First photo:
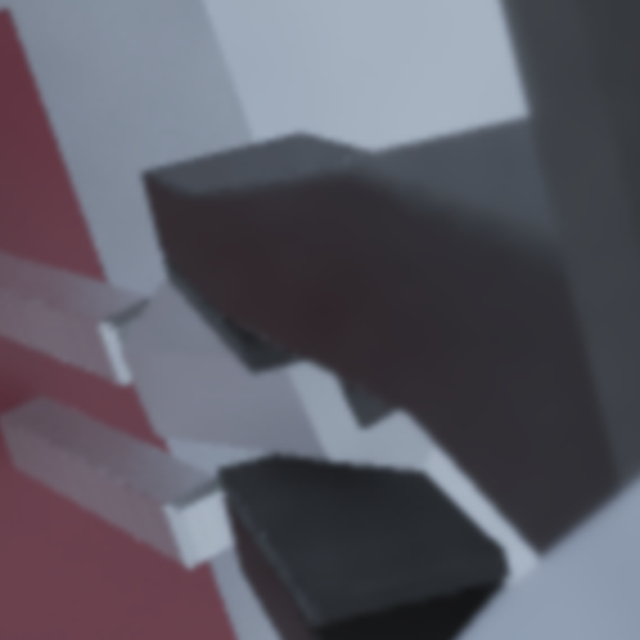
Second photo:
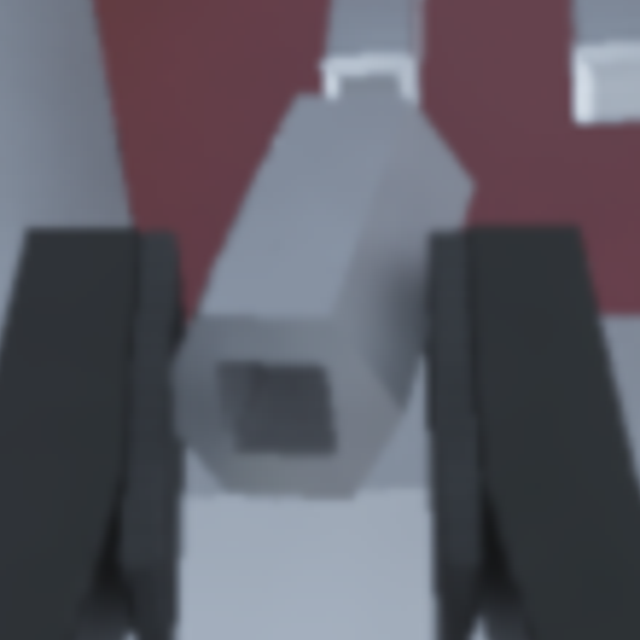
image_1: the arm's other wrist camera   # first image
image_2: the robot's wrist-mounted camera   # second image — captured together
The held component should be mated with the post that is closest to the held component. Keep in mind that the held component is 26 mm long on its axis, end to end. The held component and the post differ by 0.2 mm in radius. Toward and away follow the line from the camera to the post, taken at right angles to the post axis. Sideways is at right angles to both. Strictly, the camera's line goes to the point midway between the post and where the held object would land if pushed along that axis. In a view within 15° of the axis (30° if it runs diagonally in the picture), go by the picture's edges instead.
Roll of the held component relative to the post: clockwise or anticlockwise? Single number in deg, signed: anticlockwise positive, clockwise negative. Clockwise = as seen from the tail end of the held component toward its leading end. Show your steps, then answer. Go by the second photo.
Across its leading end, its midline runs from (261, 178) to (467, 182)
Matched to the post, that would run from (261, 176) to (467, 183)
So it's rolled about 1° anticlockwise
=> 1
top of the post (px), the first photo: (142, 342)
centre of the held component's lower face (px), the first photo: (197, 361)
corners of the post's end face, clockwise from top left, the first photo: (109, 326), (156, 304), (175, 357), (128, 380)
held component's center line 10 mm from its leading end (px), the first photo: (258, 364)
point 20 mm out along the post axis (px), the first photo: (260, 383)
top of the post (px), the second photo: (370, 101)
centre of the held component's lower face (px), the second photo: (363, 180)
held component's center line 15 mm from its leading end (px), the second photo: (317, 302)
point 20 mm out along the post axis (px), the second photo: (356, 263)
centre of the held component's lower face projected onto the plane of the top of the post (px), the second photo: (370, 102)
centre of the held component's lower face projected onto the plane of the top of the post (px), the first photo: (141, 342)
